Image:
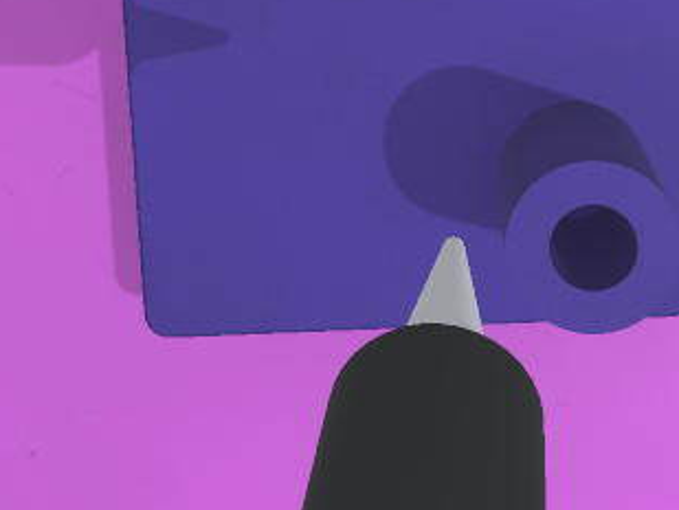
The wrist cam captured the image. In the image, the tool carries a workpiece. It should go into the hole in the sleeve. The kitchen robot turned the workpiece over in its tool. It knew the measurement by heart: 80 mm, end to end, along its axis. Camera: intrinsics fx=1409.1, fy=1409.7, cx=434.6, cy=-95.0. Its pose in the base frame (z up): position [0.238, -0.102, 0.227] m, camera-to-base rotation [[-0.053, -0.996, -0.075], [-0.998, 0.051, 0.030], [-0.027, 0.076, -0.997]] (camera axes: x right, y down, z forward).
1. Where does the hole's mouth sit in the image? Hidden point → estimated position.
(593, 247)

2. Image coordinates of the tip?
(453, 246)

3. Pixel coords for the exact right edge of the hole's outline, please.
(637, 242)

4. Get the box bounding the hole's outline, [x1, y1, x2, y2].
[549, 204, 637, 291]

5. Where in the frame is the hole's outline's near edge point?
(588, 204)

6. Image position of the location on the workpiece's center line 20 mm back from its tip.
(443, 343)

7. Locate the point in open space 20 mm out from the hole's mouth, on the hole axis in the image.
(608, 304)

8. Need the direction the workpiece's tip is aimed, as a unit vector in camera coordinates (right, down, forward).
[0.06, -0.21, 0.98]

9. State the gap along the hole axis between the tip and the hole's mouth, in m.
0.0313

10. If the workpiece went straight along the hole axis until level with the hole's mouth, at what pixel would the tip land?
(457, 168)

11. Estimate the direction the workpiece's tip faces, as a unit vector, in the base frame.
[0.13, -0.04, -0.99]

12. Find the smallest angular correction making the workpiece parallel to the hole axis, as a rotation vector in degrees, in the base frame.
[2, 8, 0]

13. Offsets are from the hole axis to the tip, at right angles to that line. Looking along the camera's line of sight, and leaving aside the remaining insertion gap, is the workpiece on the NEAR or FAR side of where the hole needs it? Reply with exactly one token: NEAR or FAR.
NEAR

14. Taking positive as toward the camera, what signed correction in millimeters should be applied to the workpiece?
-12.4 mm

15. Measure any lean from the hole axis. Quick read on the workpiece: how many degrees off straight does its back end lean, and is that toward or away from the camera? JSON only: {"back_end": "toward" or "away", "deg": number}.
{"back_end": "away", "deg": 7.4}

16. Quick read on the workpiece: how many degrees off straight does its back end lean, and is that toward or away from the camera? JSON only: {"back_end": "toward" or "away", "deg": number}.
{"back_end": "away", "deg": 7.4}

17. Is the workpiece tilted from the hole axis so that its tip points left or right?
right

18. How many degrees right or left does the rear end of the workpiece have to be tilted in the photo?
3.0° right.

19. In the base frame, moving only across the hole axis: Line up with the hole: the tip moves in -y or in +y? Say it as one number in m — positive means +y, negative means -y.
-0.0168
